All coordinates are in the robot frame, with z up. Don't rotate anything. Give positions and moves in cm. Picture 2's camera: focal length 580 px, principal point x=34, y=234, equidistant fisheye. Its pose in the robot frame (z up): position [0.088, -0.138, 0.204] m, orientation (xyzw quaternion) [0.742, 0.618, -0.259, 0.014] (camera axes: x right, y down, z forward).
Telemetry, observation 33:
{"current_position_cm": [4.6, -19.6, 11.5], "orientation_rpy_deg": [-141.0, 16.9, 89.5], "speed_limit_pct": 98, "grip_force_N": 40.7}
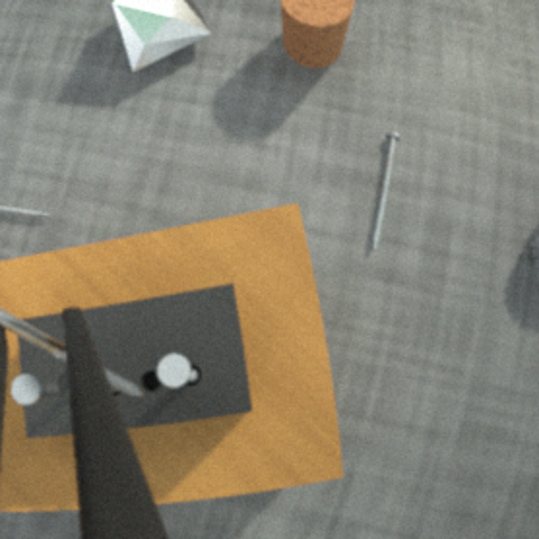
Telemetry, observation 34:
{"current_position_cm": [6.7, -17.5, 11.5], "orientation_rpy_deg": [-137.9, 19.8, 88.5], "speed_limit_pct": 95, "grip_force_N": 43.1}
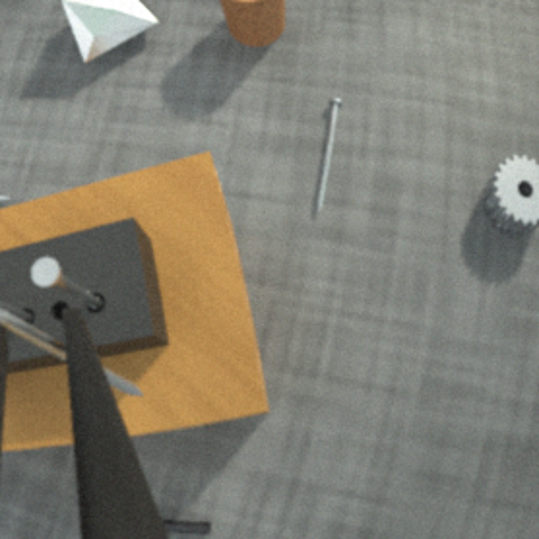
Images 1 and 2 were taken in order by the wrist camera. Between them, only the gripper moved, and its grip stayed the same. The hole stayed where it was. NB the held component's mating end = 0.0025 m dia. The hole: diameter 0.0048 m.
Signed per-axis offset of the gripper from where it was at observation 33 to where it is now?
[2.1, 2.1, 0.0]
